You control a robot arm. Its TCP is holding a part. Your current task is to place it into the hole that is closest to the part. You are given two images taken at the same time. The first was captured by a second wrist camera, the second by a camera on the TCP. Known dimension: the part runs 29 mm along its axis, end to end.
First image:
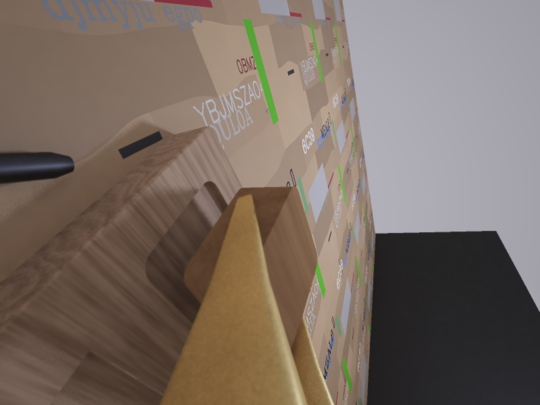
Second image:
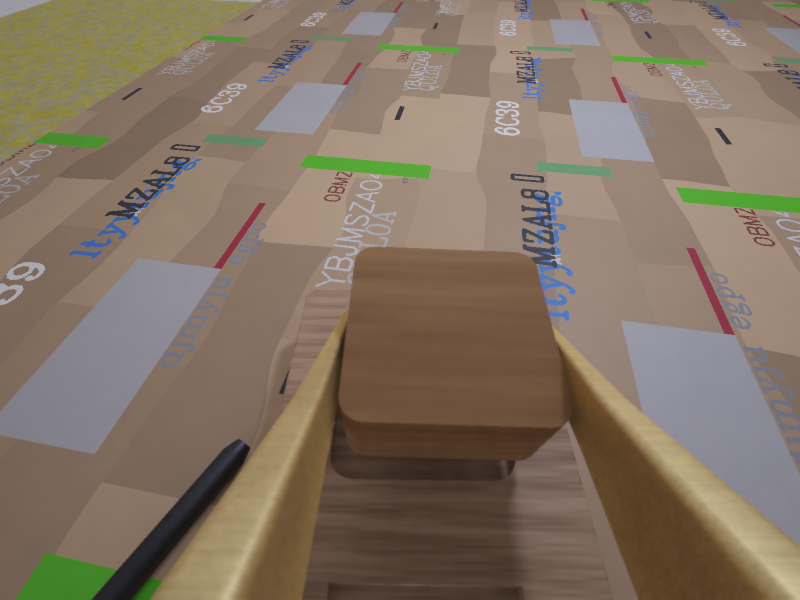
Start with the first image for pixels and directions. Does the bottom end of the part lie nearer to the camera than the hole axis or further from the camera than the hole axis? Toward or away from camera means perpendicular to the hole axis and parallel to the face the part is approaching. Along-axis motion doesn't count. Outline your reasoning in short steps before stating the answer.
The first image: leading end at [240, 262], hole at [211, 256]
The second image: leading end at [438, 369], hole at [421, 392]
Let g be the gap along the axis, d the offset away from the first image's camera, and s the offset downward in the first image
s ≈ 2.7 mm
In the first image it looks 14.8 mm out along the axis: 0.78 g + 0.63 d - 0.01 s = 14.8
In the second image it looks 5.6 mm across the axis (right is positive): 0.74 d + 0.67 s = 5.6
Solving: g = 14.9 mm, d = 5.1 mm
So: further
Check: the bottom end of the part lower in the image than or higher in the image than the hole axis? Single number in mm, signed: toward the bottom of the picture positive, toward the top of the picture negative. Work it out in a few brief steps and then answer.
Leading end at [240, 262], hole at [211, 256]
Gap along the axis ≈ 14.9 mm
Pushed straight in, it lands at [217, 262]
Its miss has a component of 5.0 px toward the bottom of the picture
Scale that way ≈ 1.9 px/mm
Offset = 5.0 / 1.9 = 2.6 mm
So: 2.6
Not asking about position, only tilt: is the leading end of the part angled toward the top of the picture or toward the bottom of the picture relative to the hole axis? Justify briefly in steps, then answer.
Leading end at [240, 262]
20 mm back along its center line: [274, 267]
If it were straight, that would be at [274, 263]
The difference has a component of 3.5 px toward the bottom of the picture
At about 2.1 px/mm, that's 3.5 / 2.1 = 1.7 mm
Its tail end leans asin(1.7 / 20) = 5° that way, so its leading end points toward the top of the picture
So: up
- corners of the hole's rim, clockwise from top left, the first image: [210, 175], [253, 249], [212, 343], [137, 269]
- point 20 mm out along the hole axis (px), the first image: [243, 257]
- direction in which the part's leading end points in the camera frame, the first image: [-0.89, -0.01, 0.46]
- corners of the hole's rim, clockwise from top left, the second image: [347, 325], [492, 327], [519, 481], [327, 478]
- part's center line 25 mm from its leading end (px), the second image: [448, 331]
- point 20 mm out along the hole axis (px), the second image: [422, 364]
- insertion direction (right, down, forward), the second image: [0.01, 0.66, 0.75]
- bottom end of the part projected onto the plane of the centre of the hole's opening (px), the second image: [436, 390]
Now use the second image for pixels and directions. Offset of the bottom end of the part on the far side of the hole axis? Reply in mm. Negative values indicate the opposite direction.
1.7
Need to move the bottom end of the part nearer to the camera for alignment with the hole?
yes
